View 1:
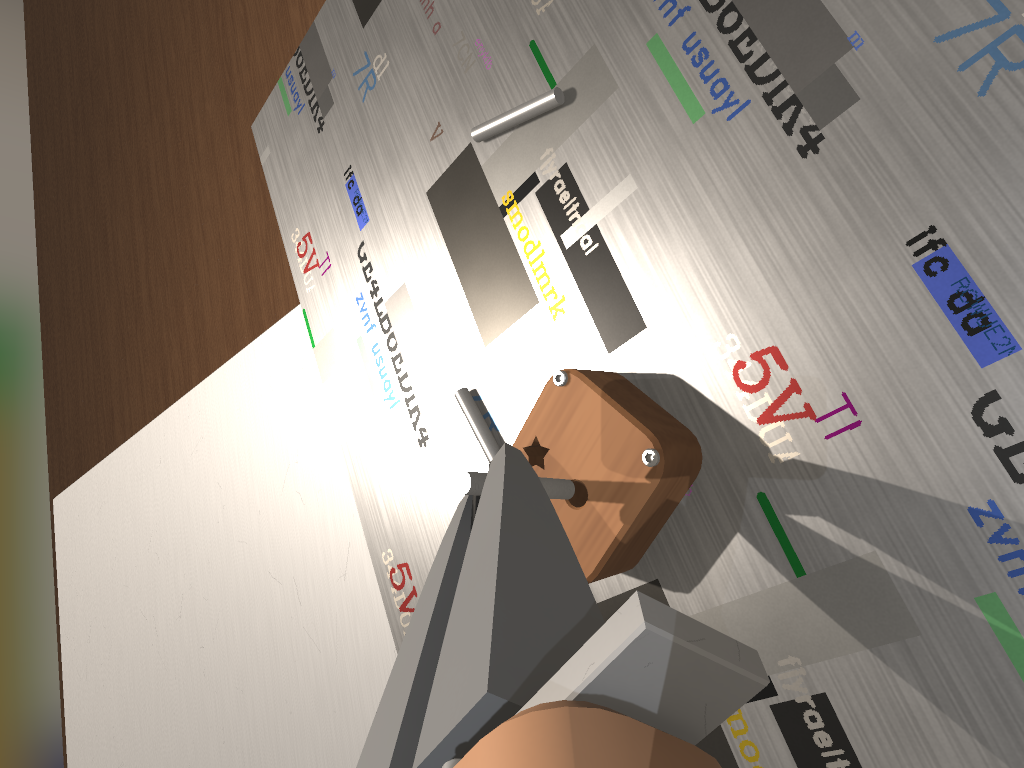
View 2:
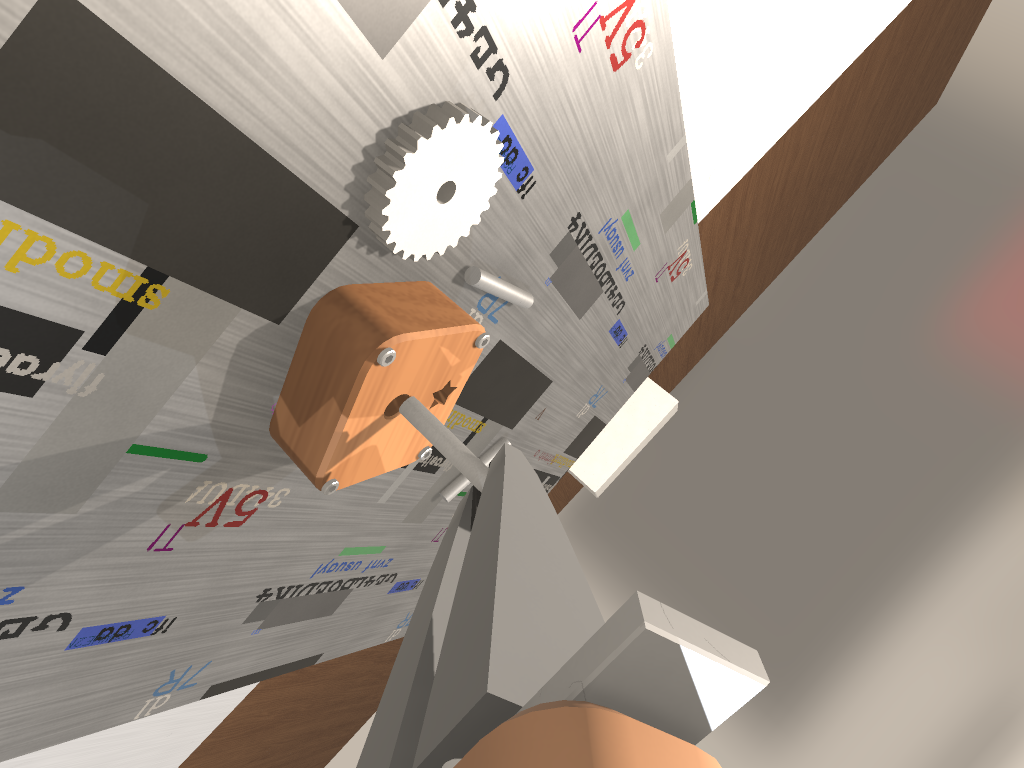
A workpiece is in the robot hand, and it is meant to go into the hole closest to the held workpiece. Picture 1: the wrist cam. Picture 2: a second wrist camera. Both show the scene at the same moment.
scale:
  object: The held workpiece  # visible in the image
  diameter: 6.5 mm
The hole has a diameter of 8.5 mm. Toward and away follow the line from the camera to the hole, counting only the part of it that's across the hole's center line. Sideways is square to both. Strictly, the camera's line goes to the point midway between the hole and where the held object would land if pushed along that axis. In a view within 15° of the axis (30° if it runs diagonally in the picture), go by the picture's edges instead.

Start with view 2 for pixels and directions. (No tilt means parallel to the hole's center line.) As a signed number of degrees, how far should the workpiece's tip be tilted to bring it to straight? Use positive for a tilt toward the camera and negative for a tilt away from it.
-7°
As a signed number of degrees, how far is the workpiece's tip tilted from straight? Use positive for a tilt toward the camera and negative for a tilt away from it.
+7°
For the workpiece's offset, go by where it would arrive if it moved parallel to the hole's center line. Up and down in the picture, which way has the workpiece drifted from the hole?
Up
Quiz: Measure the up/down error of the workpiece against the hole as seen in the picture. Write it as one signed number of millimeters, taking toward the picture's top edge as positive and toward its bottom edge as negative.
+3 mm
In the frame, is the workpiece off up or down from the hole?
up
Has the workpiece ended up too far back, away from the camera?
Yes
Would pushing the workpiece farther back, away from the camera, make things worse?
Yes
